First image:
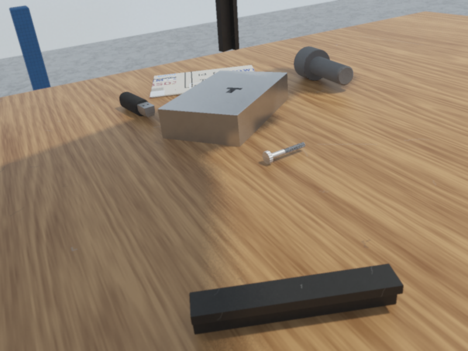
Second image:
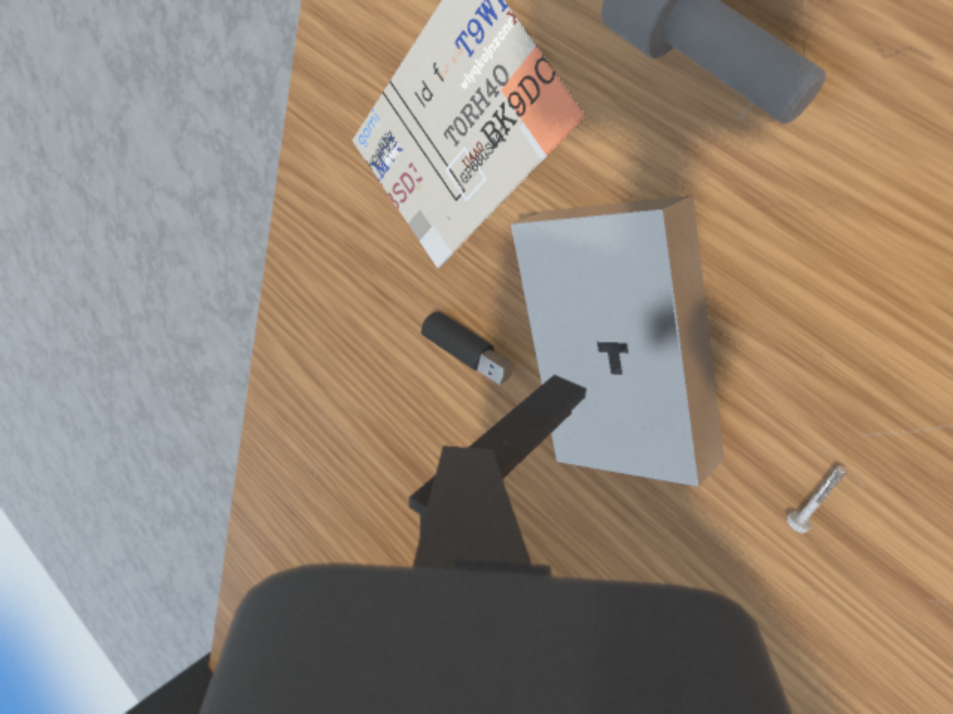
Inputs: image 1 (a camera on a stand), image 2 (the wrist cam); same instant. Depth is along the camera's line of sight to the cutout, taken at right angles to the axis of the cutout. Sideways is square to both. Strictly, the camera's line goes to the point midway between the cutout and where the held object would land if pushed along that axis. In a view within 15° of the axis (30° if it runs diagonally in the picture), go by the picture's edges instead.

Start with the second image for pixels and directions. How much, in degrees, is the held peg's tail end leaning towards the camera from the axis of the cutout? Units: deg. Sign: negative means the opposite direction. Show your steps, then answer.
If it were straight, the held peg would be seen about 42° from end-on
It's seen about 41° from end-on
Its tail end leans 42 - 41 = 1° closer to the camera, so its tip points farther from the camera
Answer: 1

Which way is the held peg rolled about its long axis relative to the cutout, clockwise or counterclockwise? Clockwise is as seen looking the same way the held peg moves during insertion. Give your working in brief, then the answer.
Across its tip, its midline runs from [552, 389] to [584, 403]
Matched to the cutout, that would run from [552, 395] to [584, 397]
So it's rolled about 22° clockwise
Answer: clockwise

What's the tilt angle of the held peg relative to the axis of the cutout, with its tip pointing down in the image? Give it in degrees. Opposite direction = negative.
-4

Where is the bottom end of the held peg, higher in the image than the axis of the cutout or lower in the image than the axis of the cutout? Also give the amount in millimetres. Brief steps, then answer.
Tip at [568, 396], cutout at [614, 358]
Gap along the axis ≈ 27.0 mm
Pushed straight in, it lands at [615, 362]
Its miss has a component of 3.7 px down in the image
Scale that way ≈ 3.17 px/mm
Offset = 3.7 / 3.17 = 1.2 mm
Answer: lower, 1.2 mm

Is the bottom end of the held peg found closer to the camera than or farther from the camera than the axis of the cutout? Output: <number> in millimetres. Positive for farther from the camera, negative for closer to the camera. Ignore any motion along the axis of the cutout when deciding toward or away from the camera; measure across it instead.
0.7
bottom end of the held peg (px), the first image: [227, 49]
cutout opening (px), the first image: [231, 90]
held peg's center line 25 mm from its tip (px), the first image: [224, 8]
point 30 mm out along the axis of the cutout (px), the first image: [227, 44]
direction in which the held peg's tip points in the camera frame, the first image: [0.06, 0.85, 0.52]
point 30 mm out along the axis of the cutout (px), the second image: [561, 395]
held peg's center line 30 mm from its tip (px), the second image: [512, 446]
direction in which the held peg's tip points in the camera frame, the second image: [0.58, -0.41, 0.71]
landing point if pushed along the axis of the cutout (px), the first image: [231, 90]

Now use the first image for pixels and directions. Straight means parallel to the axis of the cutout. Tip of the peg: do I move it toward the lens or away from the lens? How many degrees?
Toward the lens, 4°
